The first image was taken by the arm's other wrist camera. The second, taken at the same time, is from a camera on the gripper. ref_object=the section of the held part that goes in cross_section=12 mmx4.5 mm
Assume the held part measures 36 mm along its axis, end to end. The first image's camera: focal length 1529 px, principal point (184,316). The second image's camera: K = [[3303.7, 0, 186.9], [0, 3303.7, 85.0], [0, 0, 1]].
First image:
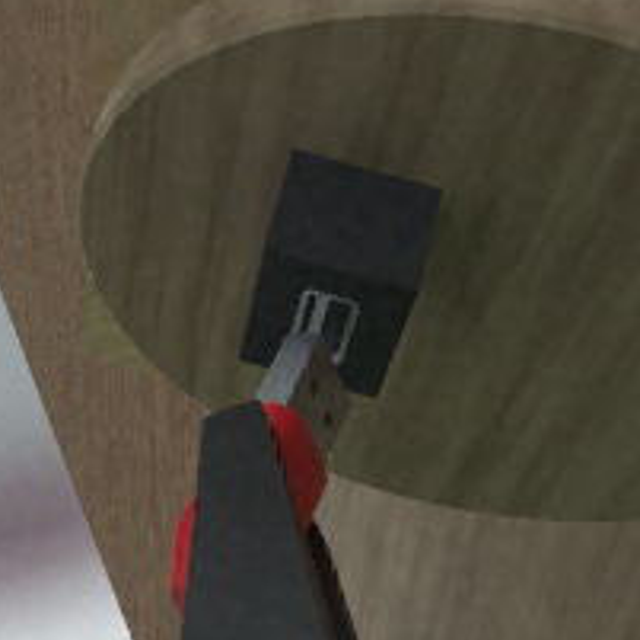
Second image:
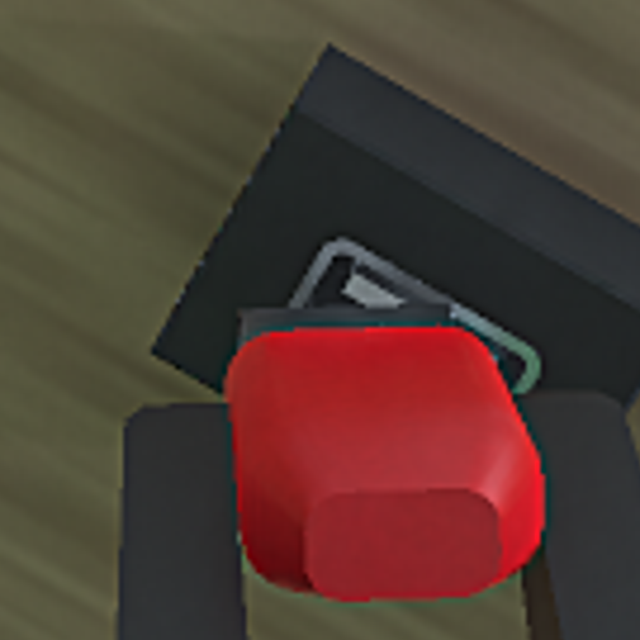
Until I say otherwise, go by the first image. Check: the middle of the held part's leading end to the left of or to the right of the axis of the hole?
right

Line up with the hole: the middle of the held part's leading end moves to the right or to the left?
left

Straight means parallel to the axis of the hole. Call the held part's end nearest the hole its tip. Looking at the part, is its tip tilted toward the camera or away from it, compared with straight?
away

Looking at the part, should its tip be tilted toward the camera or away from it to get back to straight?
toward

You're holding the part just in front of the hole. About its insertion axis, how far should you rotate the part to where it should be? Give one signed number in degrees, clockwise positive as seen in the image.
+31°

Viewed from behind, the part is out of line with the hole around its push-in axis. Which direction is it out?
Counterclockwise

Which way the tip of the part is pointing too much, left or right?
It points too much to the right.

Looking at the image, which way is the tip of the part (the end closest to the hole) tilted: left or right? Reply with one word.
right

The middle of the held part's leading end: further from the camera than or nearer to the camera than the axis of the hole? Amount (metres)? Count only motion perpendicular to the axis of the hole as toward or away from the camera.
0.0035 m further

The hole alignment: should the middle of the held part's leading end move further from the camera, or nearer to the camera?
nearer
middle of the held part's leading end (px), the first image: (320,368)
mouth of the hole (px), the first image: (322,328)
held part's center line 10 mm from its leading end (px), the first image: (290,430)
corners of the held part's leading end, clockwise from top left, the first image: (287,330), (322,331), (352,405), (318,403)
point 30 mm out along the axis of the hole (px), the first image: (261,558)
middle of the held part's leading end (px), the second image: (343,344)
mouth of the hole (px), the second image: (411,341)
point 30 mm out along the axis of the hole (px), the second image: (350,537)
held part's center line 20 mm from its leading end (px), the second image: (373,445)
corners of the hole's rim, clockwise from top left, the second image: (337,248), (531,361), (484,434), (293,322)
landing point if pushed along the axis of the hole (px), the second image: (350,326)
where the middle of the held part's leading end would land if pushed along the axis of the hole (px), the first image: (326,345)
